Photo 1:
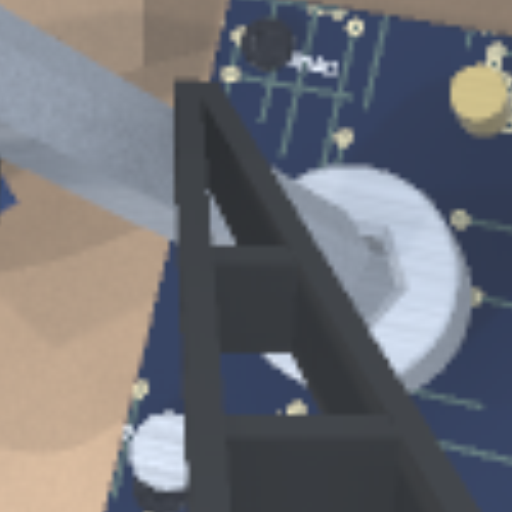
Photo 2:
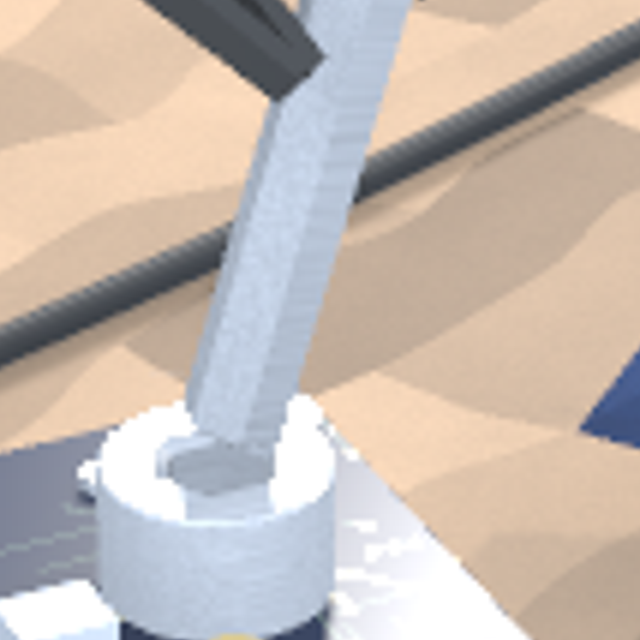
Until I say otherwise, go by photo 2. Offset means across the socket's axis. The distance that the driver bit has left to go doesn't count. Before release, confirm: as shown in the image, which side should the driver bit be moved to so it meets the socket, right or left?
Left

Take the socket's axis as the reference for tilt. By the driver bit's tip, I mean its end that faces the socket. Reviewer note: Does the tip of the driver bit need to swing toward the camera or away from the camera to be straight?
The tip needs to swing 6° away from the camera.

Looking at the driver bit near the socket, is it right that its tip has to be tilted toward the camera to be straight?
No

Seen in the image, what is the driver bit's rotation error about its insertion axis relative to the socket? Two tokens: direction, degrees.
anticlockwise 14

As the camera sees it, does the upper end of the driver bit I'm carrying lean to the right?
Yes

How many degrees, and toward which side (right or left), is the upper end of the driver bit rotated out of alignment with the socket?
16° to the right
